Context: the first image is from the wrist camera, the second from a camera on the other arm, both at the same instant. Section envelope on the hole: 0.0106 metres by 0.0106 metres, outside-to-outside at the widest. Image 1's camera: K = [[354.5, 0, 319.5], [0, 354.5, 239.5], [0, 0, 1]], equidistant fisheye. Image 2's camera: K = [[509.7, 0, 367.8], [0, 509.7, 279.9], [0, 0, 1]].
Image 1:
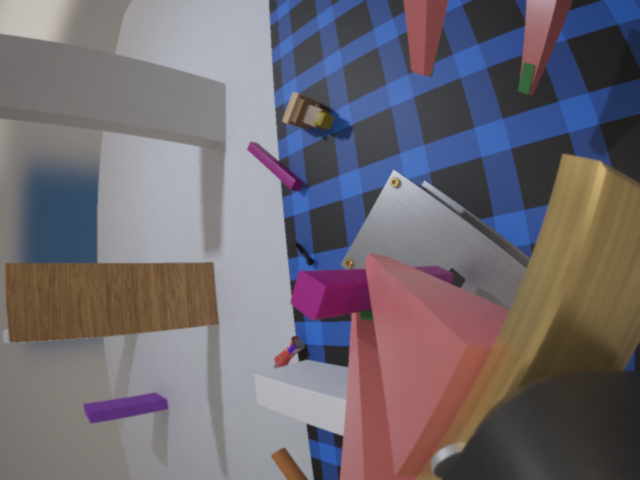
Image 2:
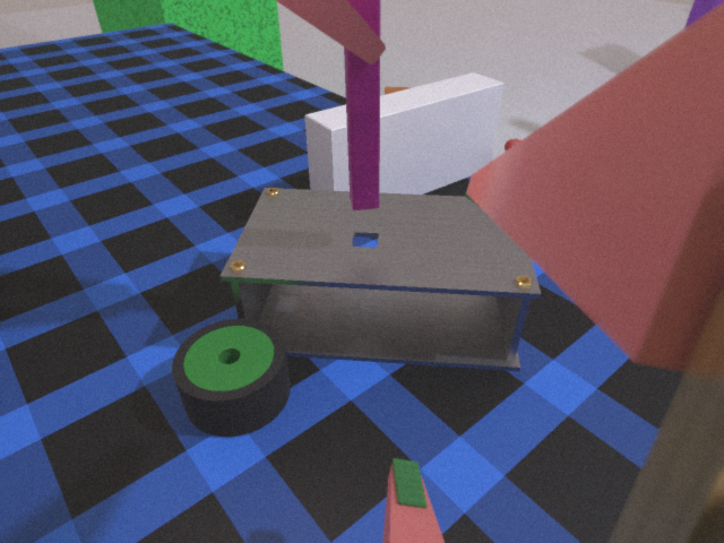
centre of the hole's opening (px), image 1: [453, 281]
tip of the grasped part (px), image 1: [441, 279]
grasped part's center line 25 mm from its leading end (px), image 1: [417, 282]
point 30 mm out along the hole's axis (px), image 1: [427, 286]
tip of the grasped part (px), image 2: [364, 202]
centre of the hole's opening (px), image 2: [365, 239]
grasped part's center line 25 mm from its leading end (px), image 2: [363, 141]
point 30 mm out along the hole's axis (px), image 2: [365, 173]
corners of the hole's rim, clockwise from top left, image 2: [353, 232], [378, 233], [377, 247], [351, 246]
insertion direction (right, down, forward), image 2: [0.00, 0.78, 0.62]
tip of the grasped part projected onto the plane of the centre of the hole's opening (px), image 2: [364, 243]
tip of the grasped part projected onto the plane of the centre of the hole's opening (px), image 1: [456, 276]

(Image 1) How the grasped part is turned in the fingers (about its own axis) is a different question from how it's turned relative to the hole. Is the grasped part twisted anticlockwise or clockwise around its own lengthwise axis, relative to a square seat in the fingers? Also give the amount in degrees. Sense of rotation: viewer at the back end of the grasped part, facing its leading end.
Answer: 0°

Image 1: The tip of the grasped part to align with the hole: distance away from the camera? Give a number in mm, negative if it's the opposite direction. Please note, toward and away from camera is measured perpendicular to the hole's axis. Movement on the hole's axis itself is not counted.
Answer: +2.3

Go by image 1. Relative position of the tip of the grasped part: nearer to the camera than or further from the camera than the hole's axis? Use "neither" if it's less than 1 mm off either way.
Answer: nearer

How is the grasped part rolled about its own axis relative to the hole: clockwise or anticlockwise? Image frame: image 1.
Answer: anticlockwise

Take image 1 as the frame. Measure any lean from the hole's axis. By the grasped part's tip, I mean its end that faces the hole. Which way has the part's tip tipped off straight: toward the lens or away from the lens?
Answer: Away from the lens, by 2°.

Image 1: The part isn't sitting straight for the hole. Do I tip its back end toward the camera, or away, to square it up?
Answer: Away

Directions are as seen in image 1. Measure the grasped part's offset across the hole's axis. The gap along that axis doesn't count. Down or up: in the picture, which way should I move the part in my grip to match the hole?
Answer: down

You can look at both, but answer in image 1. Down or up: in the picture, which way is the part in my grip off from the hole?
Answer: up

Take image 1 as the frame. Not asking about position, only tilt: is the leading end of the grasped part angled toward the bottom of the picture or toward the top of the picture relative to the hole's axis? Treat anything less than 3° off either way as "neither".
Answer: neither

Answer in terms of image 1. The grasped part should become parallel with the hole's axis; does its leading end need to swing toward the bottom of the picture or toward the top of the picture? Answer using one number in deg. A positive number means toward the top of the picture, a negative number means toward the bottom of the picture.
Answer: +1
